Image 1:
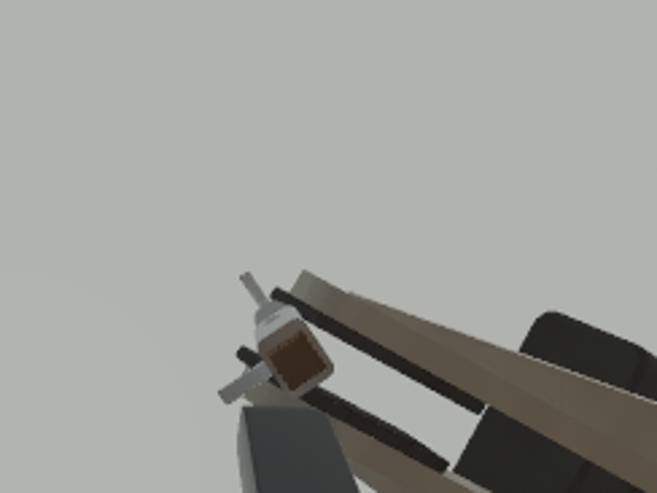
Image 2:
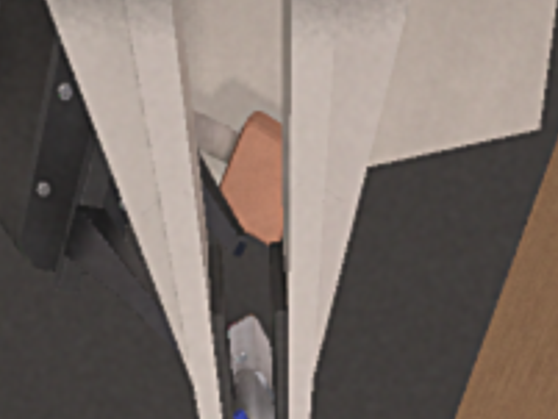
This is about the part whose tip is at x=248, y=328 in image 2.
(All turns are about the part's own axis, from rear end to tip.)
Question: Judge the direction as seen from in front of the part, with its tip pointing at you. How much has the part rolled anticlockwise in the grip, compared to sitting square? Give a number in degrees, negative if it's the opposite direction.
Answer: -26

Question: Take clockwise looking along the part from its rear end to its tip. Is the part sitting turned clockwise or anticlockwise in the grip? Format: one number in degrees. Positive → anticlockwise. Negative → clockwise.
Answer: 26

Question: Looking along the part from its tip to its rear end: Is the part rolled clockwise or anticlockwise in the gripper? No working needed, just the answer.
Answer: Clockwise

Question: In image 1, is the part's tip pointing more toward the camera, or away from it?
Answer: Toward

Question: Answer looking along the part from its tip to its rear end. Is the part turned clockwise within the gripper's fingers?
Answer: Yes
